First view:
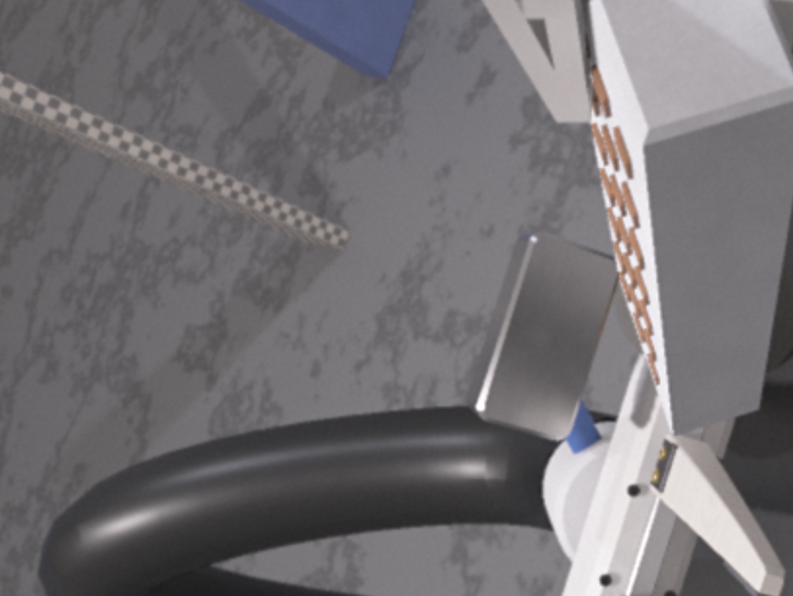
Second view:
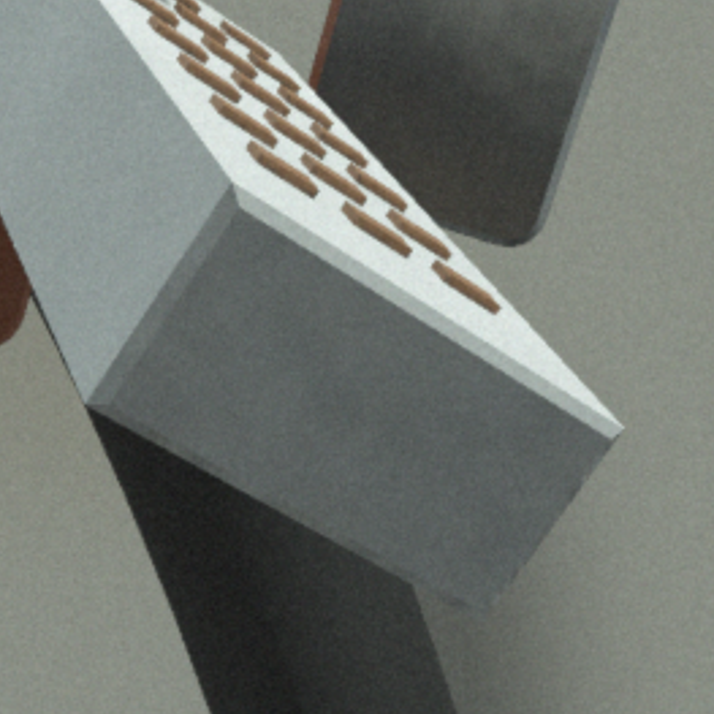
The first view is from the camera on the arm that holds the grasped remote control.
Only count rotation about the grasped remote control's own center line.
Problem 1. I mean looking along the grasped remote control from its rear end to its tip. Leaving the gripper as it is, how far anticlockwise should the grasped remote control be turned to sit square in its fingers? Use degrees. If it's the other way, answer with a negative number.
-18

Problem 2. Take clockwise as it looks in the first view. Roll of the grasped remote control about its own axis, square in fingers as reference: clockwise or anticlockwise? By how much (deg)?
anticlockwise, 18°

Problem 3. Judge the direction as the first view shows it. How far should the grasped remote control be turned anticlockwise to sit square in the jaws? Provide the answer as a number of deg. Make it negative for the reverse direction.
-18

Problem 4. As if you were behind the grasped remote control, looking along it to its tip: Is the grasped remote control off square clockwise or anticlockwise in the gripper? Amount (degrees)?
anticlockwise, 18°
